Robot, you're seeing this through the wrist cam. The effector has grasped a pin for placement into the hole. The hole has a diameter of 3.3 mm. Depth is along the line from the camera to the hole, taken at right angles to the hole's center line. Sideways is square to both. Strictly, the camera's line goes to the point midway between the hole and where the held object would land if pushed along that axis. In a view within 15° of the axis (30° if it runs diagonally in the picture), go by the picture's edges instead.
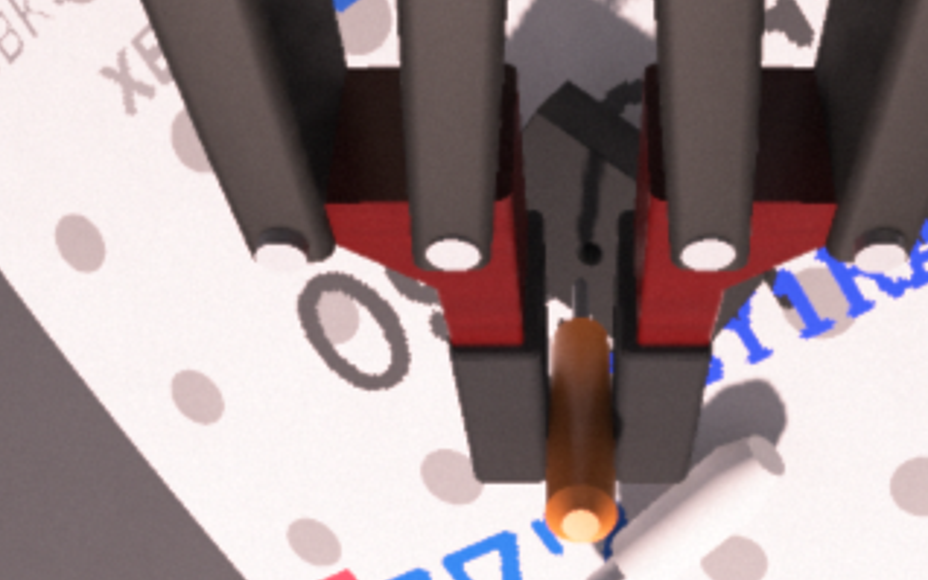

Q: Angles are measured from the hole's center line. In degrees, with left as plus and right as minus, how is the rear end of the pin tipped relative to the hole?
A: -12°
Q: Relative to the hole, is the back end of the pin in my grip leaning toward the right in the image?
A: Yes
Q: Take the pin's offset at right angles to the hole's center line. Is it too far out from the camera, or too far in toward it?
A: Too far out from the camera, 3.2 mm.
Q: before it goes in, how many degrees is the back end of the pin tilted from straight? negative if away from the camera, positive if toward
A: +7°
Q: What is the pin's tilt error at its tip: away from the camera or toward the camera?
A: The tip is off by 7° away from the camera.
